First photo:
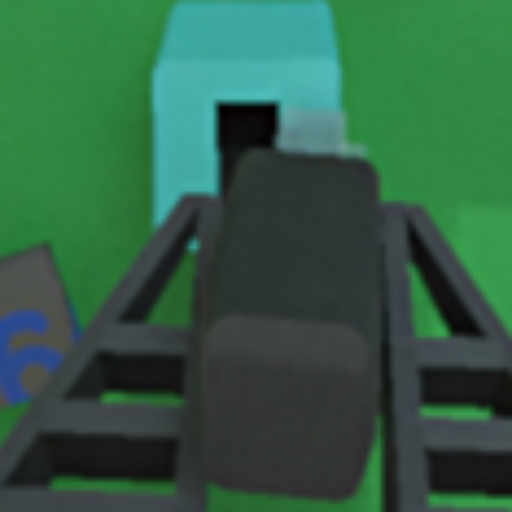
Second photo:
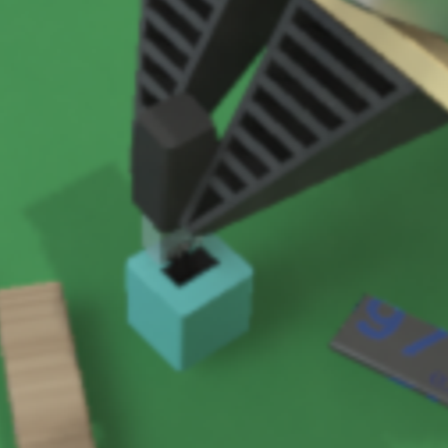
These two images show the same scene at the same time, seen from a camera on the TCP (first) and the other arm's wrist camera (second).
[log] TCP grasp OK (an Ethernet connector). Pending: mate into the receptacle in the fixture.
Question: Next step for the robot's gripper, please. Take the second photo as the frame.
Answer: Swing the Ethernet connector's tail end 6° farther from the camera, pivoting on its tip. Roll it 3° counterclockwise, as seen from its tail end. Shift the Ethernet connector 4.1 mm right and 5.8 mm closer to the camera. Then guide it straight in.
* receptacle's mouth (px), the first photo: (247, 154)
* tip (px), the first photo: (313, 162)
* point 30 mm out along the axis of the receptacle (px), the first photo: (239, 325)
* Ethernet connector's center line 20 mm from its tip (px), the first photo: (302, 254)
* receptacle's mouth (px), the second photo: (190, 266)
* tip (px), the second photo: (172, 244)
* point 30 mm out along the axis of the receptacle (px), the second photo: (193, 169)
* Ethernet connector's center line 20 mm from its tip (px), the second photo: (174, 188)
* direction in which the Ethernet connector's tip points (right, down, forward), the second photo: [-0.05, 0.69, 0.72]
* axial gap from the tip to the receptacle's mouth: 0.7 mm
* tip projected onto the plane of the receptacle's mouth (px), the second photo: (172, 246)
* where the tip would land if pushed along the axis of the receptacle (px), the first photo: (312, 159)
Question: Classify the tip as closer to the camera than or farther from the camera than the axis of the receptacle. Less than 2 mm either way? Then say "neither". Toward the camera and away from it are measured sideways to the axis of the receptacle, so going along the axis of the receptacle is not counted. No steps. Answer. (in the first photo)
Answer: neither
